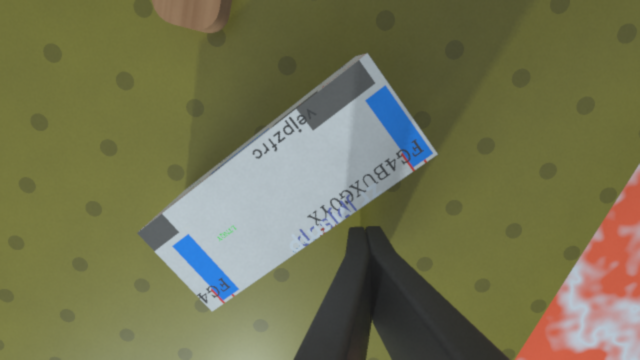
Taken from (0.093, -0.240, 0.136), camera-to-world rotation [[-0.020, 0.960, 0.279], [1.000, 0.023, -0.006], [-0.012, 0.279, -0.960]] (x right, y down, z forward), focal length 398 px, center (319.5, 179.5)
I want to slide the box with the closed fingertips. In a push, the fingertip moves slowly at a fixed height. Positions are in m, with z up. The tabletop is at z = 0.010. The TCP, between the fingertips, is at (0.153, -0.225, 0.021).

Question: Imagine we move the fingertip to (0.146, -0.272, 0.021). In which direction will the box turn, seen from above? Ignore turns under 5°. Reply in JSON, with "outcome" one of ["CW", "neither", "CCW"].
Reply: {"outcome": "CW"}
